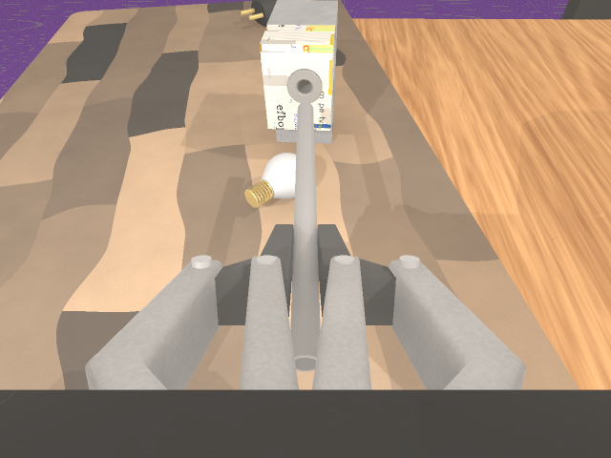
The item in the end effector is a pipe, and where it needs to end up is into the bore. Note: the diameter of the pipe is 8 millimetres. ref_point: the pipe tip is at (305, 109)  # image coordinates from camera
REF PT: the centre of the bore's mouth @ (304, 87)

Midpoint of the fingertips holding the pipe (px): (305, 241)
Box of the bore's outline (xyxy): [297, 80, 311, 94]
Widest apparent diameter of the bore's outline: 15 px
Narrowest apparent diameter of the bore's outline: 14 px
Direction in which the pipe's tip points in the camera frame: [0.00, -0.68, 0.73]
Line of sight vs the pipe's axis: 26°
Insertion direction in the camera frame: [0.09, -0.72, 0.69]
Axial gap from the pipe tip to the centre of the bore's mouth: 24.3 mm
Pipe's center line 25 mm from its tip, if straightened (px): (300, 136)
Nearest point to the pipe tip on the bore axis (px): (300, 110)
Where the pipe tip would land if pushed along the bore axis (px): (309, 86)
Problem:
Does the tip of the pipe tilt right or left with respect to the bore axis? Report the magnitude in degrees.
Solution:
4° left
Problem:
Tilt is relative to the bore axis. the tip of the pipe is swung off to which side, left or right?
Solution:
left
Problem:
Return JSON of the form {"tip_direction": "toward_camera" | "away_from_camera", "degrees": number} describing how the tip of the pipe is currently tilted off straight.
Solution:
{"tip_direction": "away_from_camera", "degrees": 4}
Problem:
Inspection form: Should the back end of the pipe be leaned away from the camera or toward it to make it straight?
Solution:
The back end should be leaned 4° away from the camera.
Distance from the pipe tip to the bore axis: 2.8 mm
